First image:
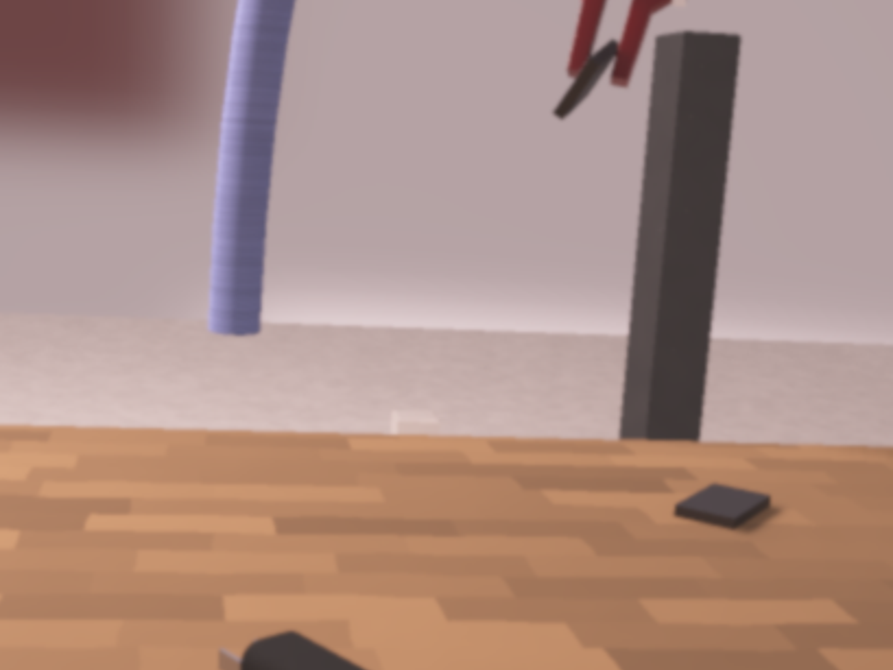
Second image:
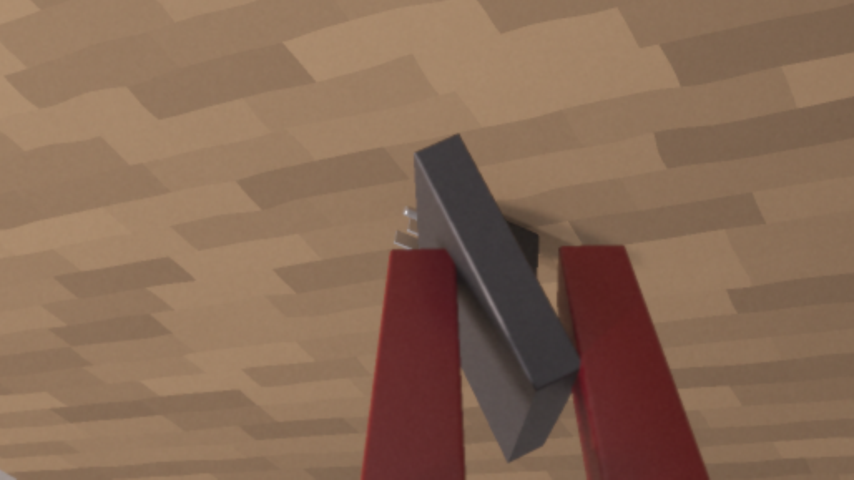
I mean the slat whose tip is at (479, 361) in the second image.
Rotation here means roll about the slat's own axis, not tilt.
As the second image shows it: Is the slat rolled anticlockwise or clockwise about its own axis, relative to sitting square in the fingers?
anticlockwise
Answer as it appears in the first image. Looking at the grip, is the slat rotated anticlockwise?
no
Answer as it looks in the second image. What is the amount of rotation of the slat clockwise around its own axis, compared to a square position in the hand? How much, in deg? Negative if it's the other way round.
-24
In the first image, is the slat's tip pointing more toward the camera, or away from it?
toward
